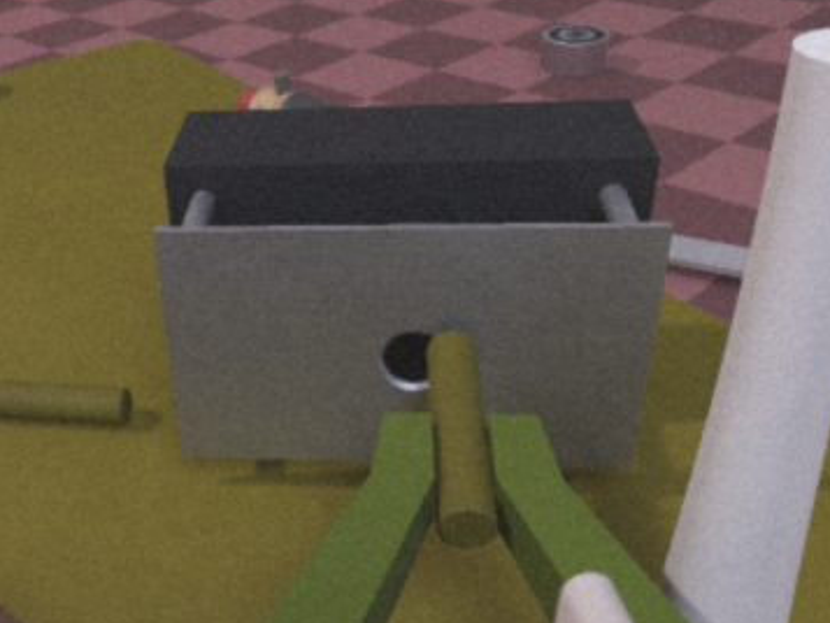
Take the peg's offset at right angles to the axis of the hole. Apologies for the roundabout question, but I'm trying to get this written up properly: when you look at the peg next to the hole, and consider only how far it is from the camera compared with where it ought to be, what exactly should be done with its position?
Move it farther from the camera
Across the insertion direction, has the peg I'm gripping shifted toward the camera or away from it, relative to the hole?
It has shifted toward the camera.
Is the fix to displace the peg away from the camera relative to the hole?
Yes
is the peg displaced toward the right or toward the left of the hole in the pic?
toward the right
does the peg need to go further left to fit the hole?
yes
